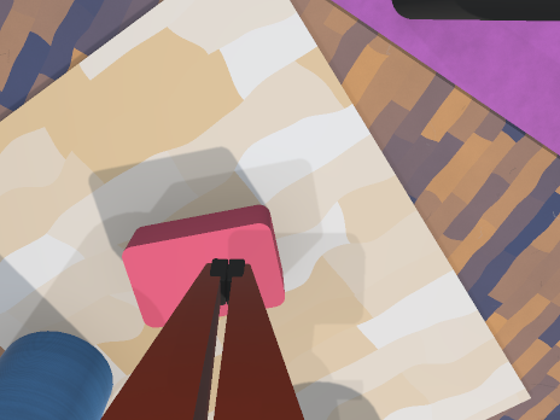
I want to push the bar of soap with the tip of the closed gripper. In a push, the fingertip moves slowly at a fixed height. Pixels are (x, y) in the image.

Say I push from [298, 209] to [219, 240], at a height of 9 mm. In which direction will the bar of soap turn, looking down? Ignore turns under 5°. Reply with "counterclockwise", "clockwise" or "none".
counterclockwise
